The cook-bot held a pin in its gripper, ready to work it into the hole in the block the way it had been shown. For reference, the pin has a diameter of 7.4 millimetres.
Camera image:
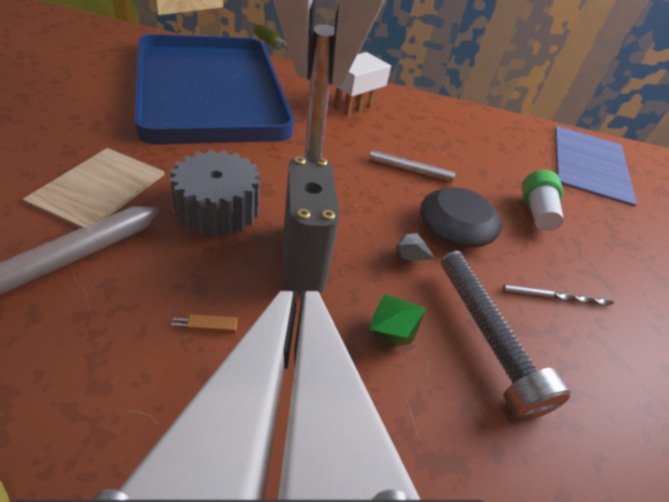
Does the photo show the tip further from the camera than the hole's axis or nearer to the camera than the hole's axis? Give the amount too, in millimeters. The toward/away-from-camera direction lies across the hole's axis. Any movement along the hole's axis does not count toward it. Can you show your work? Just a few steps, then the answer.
Tip at [312, 157], hole at [313, 188]
Gap along the axis ≈ 9.1 mm
Pushed straight in, it lands at [310, 174]
Its miss has a component of 13.3 px further from the camera
Scale that way ≈ 1.36 px/mm
Offset = 13.3 / 1.36 = 9.8 mm
Answer: 9.8 mm further
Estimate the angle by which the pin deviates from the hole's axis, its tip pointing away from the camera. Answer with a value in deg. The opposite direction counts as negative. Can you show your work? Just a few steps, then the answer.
If it were straight, the pin would be seen about 57° from end-on
It's seen about 49° from end-on
Its tail end leans 57 - 49 = 8° nearer to the camera, so its tip points further from the camera
Answer: 8
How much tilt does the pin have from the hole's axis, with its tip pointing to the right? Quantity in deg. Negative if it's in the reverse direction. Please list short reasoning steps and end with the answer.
Tip at [312, 157]
50 mm back along its center line: [323, 45]
If it were straight, that would be at [327, 37]
The difference has a component of 3.1 px to the left
At about 2.88 px/mm, that's 3.1 / 2.88 = 1.1 mm
Its tail end leans asin(1.1 / 50) = 1° that way, so its tip points to the right
Answer: 1
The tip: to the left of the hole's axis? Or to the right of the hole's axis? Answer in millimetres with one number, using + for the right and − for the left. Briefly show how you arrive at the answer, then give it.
Tip at [312, 157], hole at [313, 188]
Gap along the axis ≈ 9.1 mm
Pushed straight in, it lands at [310, 174]
Its miss has a component of 3.9 px to the left
Scale that way ≈ 2.28 px/mm
Offset = 3.9 / 2.28 = 1.7 mm
Answer: -1.7
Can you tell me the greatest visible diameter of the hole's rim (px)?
19
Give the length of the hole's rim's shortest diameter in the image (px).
11
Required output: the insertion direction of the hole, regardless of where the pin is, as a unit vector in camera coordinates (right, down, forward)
[-0.14, 0.70, 0.70]
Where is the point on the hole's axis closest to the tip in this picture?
[315, 170]
